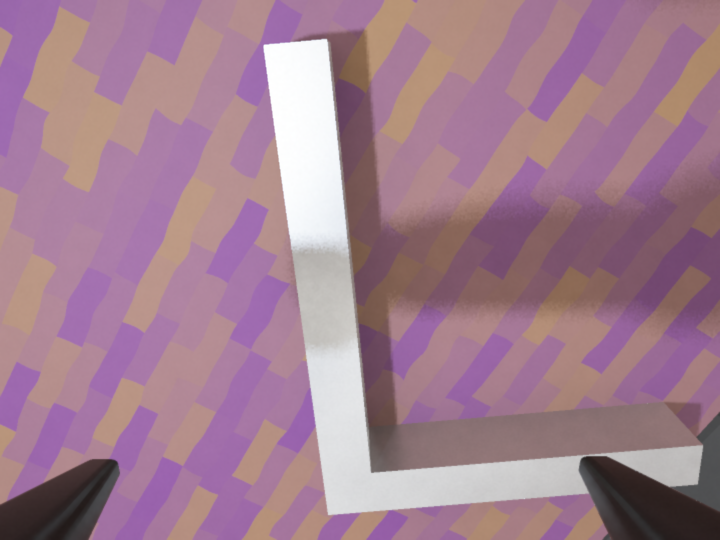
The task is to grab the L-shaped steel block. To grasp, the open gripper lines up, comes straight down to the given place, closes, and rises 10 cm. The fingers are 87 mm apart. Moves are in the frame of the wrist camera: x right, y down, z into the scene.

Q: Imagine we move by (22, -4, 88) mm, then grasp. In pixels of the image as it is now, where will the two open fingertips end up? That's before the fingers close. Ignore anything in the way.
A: (290, 367) and (543, 366)

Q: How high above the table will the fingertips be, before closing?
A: 11 mm

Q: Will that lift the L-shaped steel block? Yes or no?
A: Yes

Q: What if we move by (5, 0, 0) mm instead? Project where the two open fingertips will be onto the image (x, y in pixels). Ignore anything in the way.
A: (146, 468) and (605, 465)

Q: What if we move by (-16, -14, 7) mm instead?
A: (55, 385) and (488, 383)

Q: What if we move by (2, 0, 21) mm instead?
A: (168, 436) and (554, 434)
